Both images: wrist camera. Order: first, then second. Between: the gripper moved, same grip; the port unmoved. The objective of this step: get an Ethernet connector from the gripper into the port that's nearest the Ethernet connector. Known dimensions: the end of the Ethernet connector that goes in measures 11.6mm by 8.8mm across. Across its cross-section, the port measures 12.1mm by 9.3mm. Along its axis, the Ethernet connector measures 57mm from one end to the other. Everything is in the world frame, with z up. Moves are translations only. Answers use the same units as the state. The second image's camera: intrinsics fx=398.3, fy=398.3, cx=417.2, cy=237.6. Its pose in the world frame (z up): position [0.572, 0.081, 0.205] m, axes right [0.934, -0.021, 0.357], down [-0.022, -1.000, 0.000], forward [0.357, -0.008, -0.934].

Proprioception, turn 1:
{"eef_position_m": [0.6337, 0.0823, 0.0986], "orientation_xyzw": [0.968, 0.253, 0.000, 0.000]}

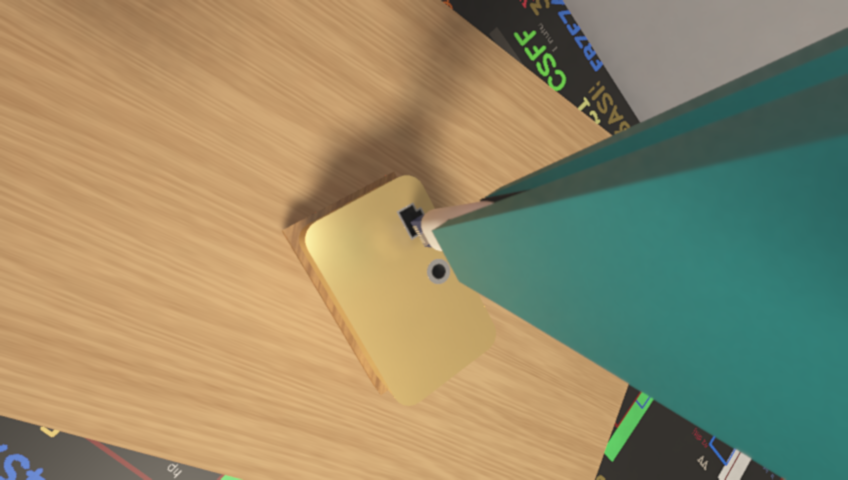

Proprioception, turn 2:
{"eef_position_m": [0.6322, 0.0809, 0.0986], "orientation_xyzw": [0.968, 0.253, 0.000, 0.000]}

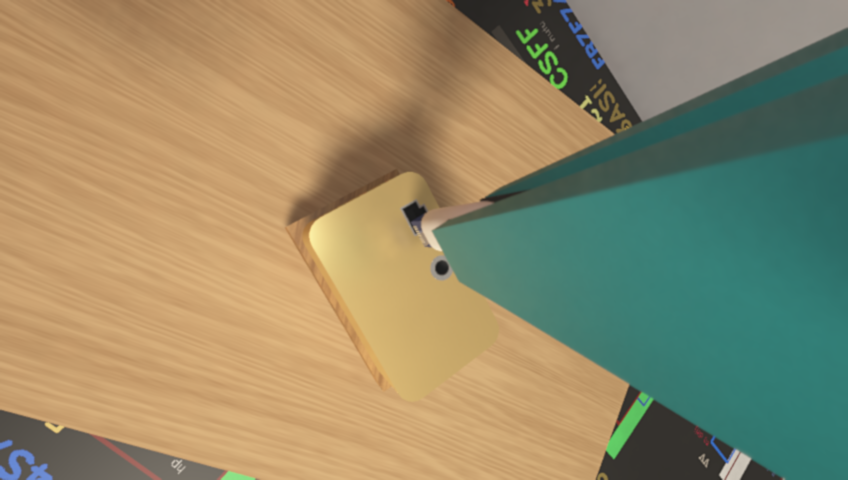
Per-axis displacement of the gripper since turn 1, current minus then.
[-0.0015, -0.0014, 0.0000]

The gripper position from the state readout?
[0.6322, 0.0809, 0.0986]

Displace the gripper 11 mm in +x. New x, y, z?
[0.6432, 0.0809, 0.0986]
